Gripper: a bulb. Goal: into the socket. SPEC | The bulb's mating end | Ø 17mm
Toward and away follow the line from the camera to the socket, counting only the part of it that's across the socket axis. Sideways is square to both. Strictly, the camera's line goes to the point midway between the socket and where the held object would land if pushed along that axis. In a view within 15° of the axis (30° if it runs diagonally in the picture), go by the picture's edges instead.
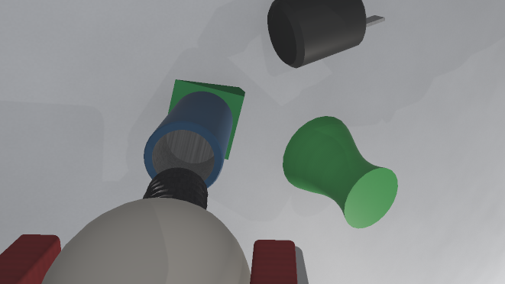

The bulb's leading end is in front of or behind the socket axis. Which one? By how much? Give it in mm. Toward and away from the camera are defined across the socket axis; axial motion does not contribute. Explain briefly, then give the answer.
Leading end at (177, 193), socket at (183, 159)
Gap along the axis ≈ 8.8 mm
Pushed straight in, it lands at (184, 178)
Its miss has a component of 17.7 px away from the viewer
Scale that way ≈ 3.08 px/mm
Offset = 17.7 / 3.08 = 5.7 mm
Answer: 5.7 mm behind
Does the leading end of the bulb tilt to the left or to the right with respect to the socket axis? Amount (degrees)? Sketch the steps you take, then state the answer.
Leading end at (177, 193)
30 mm back along its center line: (158, 271)
If it were straight, that would be at (144, 270)
The difference has a component of 13.8 px to the right
At about 4.99 px/mm, that's 13.8 / 4.99 = 2.8 mm
Its back end leans asin(2.8 / 30) = 5° that way, so its leading end points to the left
Answer: 5 deg left
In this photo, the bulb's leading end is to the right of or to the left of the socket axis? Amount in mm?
2.7 mm right
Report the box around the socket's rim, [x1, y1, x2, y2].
[152, 130, 214, 187]
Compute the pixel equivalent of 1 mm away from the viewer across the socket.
3.1
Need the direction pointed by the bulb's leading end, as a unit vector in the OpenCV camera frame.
[-0.12, -0.22, 0.97]
